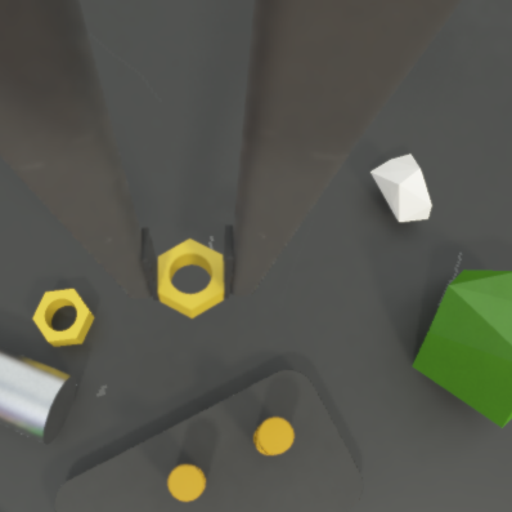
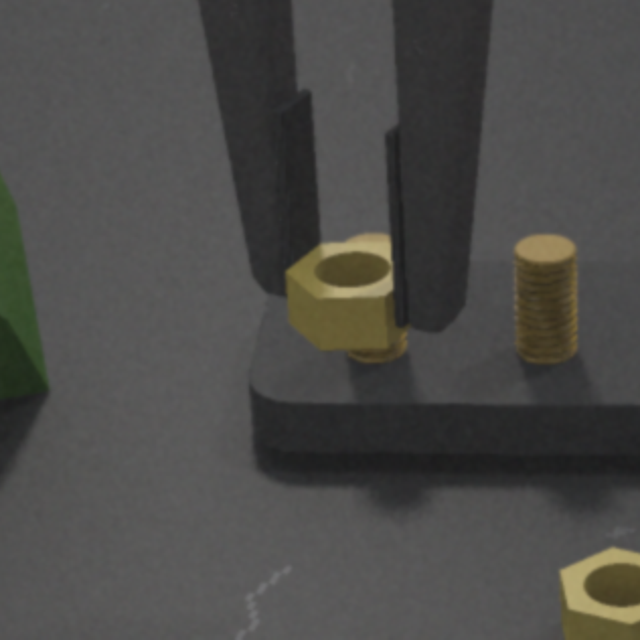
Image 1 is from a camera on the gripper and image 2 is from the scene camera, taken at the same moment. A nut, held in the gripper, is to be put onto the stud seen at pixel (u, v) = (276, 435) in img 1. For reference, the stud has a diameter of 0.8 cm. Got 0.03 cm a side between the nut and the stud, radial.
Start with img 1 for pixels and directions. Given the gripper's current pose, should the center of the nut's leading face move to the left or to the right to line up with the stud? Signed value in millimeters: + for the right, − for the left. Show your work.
Leading end at (191, 284), stud at (276, 435)
Gap along the axis ≈ 9.1 mm
Pushed straight on, it lands at (193, 296)
Its miss has a component of 82.3 px to the left
Scale that way ≈ 4.63 px/mm
Offset = 82.3 / 4.63 = 17.8 mm
So: 17.8
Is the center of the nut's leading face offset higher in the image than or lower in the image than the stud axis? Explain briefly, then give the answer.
Leading end at (191, 284), stud at (276, 435)
Gap along the axis ≈ 9.1 mm
Pushed straight on, it lands at (193, 296)
Its miss has a component of 140.2 px toward the top of the picture
Scale that way ≈ 4.58 px/mm
Offset = 140.2 / 4.58 = 30.6 mm
So: Higher
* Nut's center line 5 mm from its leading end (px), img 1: (190, 276)
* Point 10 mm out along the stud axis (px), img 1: (280, 432)
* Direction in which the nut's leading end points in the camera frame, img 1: [0.00, 0.18, 0.98]
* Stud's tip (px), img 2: (371, 247)
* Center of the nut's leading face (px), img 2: (355, 322)
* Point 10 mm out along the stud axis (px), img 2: (368, 175)
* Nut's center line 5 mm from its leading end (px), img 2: (353, 283)
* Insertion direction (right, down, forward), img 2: [0.01, 0.90, 0.44]
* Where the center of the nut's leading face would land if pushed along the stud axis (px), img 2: (358, 392)
